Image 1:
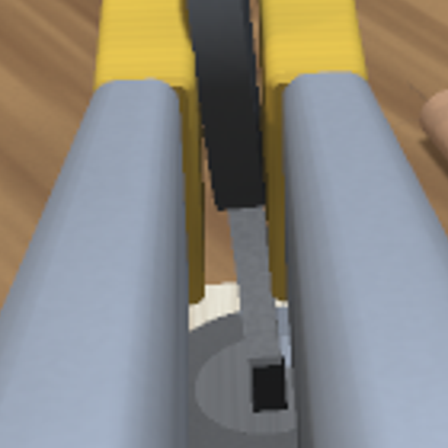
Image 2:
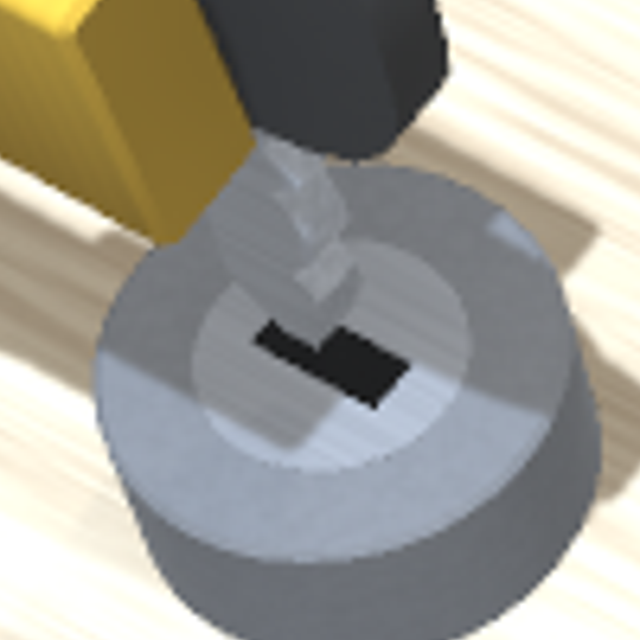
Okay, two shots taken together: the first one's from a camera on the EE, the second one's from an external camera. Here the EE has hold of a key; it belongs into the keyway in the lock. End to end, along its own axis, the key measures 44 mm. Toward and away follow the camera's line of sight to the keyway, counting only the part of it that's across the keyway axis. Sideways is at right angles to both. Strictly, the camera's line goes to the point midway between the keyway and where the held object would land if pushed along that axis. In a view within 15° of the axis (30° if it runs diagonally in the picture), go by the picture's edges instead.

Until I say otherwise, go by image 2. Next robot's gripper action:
It's lined up and straight, so guide it straight in.
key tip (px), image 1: [265, 357]
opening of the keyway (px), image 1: [268, 383]
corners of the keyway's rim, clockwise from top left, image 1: [250, 358], [283, 355], [287, 410], [252, 413]
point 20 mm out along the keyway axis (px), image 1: [246, 197]
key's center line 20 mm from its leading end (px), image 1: [241, 167]
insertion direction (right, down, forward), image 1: [0.11, 0.83, 0.54]
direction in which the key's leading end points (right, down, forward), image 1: [0.12, 0.83, 0.54]
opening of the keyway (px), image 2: [331, 353]
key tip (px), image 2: [317, 318]
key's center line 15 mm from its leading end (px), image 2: [257, 137]
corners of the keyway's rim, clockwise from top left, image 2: [289, 297], [413, 364], [374, 411], [249, 342]
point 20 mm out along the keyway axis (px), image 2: [249, 115]
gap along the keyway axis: 3.1 mm
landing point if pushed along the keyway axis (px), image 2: [329, 352]
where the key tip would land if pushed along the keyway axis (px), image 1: [268, 384]
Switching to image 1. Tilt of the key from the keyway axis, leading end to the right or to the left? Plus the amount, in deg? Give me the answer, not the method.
0 degrees
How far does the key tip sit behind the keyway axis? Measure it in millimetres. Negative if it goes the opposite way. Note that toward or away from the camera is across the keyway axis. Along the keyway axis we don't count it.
-0.1
